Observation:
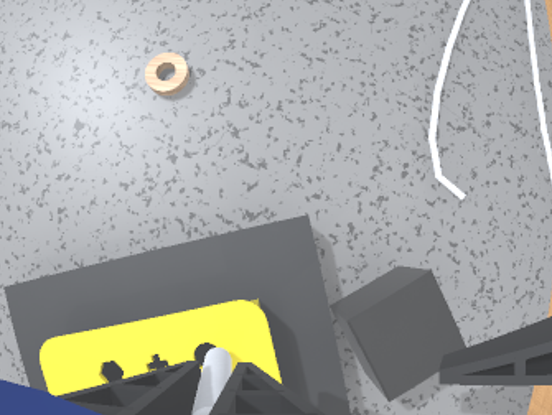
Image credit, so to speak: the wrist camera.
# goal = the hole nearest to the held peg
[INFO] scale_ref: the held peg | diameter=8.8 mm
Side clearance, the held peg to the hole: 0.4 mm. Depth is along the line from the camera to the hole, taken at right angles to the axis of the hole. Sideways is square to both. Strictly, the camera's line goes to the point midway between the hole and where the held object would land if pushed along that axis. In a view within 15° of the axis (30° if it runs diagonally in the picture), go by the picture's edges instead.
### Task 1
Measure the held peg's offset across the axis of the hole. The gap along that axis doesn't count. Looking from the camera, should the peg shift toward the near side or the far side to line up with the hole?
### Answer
Far side

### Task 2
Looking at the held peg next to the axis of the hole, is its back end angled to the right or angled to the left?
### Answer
Right

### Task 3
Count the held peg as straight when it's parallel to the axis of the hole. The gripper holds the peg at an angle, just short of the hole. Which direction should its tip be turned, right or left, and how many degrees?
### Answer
Right, 4 degrees

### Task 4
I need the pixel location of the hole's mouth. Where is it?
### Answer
(207, 356)

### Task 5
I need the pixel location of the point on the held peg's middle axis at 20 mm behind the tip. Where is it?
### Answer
(215, 378)

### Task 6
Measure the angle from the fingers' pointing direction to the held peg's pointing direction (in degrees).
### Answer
6°

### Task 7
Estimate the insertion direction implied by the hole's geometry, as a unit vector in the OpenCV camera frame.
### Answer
[-0.02, 0.00, 1.00]

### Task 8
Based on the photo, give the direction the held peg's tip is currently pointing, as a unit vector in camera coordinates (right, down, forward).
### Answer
[-0.10, -0.01, 1.00]

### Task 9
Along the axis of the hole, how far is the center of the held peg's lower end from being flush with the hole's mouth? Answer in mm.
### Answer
3.8 mm

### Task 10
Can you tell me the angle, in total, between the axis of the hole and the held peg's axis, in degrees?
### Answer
4°
